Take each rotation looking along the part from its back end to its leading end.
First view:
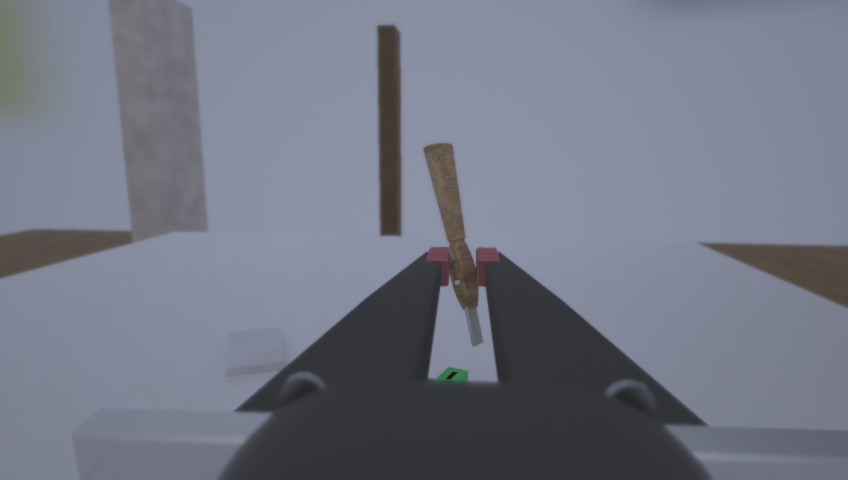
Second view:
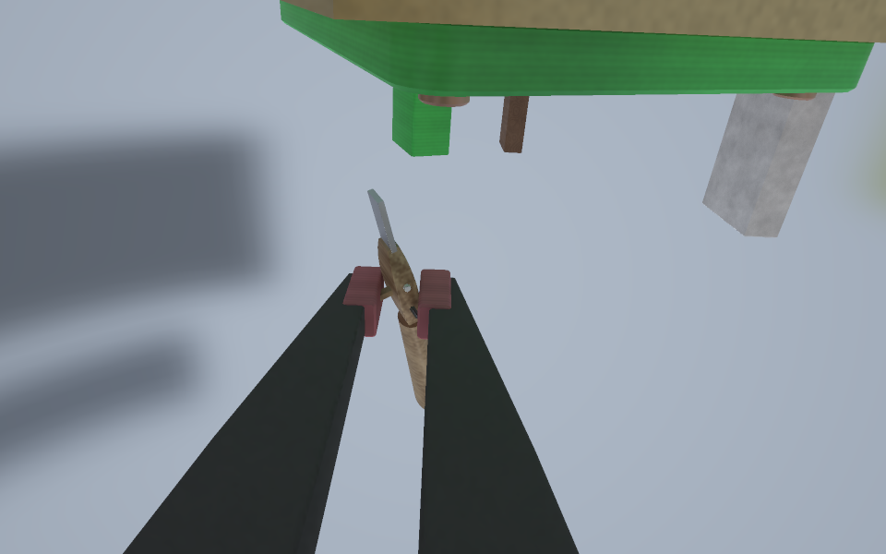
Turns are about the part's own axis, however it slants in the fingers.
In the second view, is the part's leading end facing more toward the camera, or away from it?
Toward
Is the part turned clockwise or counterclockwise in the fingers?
Clockwise
